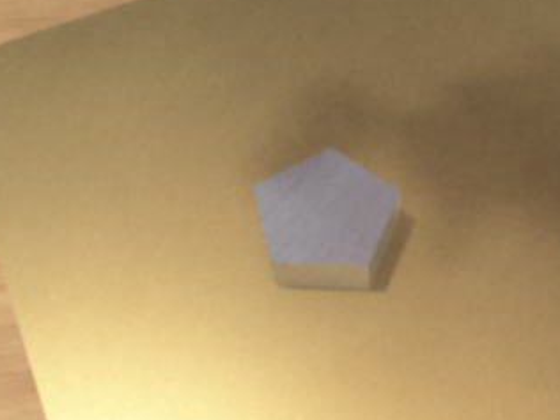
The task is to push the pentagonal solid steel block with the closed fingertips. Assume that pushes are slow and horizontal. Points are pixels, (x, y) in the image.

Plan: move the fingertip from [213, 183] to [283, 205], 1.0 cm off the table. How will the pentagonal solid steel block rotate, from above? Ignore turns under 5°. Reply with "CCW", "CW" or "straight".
straight
